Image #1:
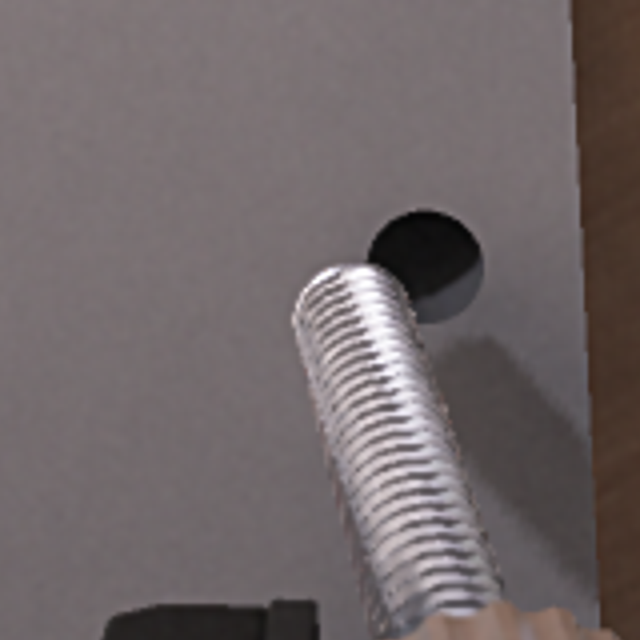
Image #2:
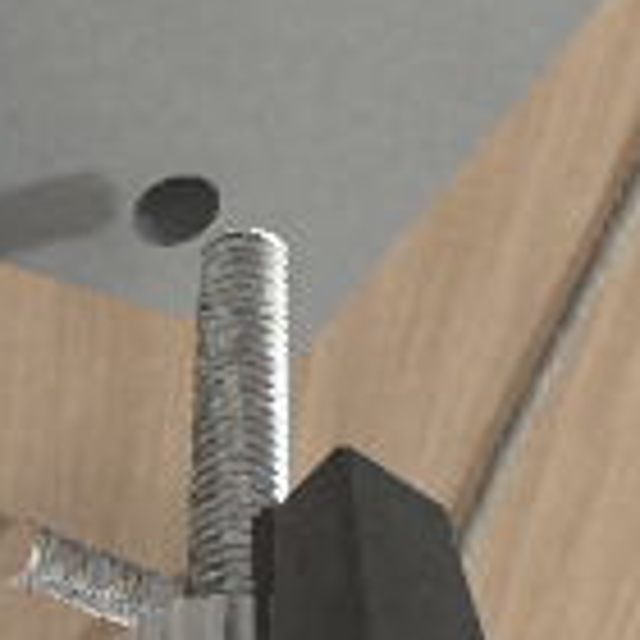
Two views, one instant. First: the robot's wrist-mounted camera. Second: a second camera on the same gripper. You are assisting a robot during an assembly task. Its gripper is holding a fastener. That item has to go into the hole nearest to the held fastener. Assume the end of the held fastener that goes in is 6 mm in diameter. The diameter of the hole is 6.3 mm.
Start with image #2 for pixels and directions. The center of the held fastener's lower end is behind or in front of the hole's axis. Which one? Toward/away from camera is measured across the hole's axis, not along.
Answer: in front
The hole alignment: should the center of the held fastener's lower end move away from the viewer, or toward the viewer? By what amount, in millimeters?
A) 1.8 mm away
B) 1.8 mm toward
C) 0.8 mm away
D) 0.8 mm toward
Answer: A
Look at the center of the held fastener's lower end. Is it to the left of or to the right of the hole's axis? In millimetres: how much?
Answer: 3.0 mm right
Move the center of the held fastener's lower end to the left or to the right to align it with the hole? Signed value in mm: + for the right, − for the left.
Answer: -3.0
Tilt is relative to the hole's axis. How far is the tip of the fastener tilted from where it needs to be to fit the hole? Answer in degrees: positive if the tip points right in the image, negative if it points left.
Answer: +18°
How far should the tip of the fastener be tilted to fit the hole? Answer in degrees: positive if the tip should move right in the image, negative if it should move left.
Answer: -18°
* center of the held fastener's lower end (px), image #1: (350, 310)
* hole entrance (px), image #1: (425, 267)
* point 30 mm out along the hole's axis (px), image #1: (398, 495)
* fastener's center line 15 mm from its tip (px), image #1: (402, 489)
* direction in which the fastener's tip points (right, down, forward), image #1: [-0.20, -0.33, 0.92]
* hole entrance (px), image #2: (176, 211)
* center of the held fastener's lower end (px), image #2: (243, 254)
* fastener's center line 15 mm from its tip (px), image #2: (239, 433)
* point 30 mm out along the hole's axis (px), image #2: (312, 543)
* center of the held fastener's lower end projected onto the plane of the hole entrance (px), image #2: (209, 175)
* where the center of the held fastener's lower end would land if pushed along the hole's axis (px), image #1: (360, 262)
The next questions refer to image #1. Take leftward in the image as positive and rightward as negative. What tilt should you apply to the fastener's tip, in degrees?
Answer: -14°
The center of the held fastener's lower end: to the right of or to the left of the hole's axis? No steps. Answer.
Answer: left
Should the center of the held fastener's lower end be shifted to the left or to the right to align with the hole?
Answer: right
